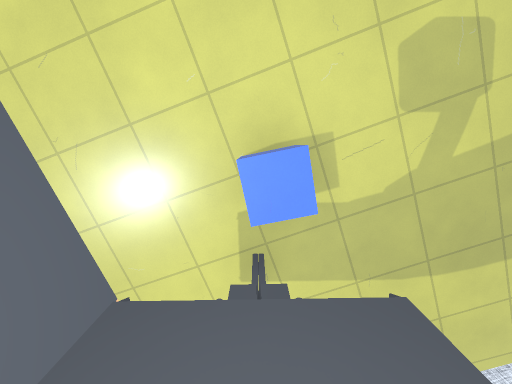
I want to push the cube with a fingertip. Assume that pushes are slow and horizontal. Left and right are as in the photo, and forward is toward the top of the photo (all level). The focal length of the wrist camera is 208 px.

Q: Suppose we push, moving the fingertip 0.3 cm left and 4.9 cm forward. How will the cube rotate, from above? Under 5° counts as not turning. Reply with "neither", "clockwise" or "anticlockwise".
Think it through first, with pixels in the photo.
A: The push goes from (258, 264) to (254, 199).
In the photo, it goes mostly up.
The center of mass is at (275, 181).
The push's line passes left of the center of mass.
Pushing up, left of the center of mass, turns it clockwise.
Answer: clockwise

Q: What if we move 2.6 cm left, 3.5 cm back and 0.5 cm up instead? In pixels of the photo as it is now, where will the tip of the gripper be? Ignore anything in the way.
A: (224, 309)
